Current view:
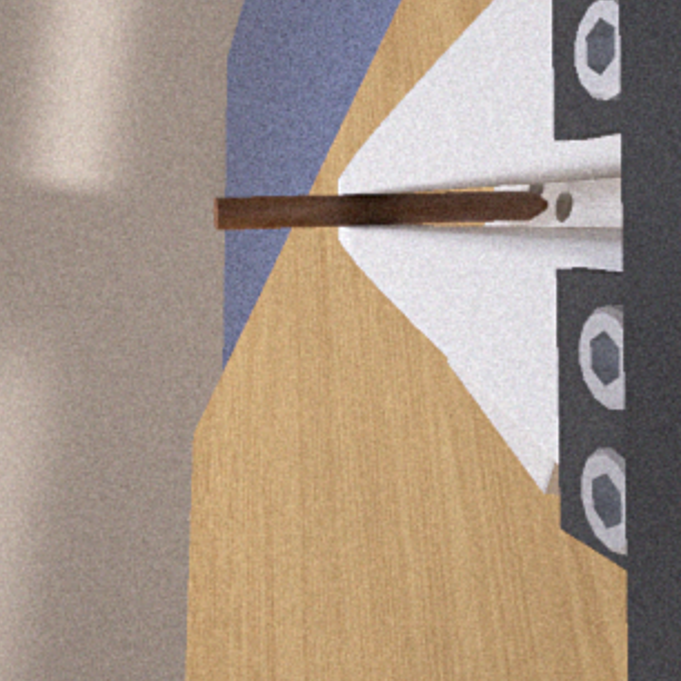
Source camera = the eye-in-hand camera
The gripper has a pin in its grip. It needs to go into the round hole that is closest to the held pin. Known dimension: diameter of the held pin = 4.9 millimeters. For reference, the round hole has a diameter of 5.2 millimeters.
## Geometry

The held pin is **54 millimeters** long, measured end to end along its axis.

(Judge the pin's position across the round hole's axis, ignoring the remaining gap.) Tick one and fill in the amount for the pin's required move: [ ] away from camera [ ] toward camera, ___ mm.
Toward camera, 1 mm

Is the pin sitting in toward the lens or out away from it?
out

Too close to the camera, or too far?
Too far.

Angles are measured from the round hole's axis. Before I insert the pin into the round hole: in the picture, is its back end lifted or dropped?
Dropped

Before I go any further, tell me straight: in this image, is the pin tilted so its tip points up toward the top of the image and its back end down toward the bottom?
Yes
